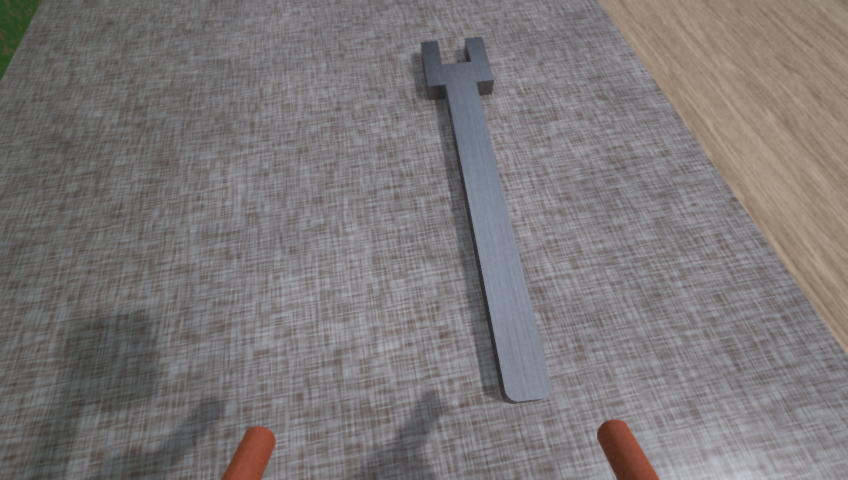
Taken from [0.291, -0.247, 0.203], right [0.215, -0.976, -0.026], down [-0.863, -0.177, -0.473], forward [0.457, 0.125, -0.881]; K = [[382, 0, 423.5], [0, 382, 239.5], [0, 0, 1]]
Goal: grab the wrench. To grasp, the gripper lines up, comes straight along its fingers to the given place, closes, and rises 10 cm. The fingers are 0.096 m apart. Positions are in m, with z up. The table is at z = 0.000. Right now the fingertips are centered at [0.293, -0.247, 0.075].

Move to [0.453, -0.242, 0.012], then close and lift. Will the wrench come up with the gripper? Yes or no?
Yes
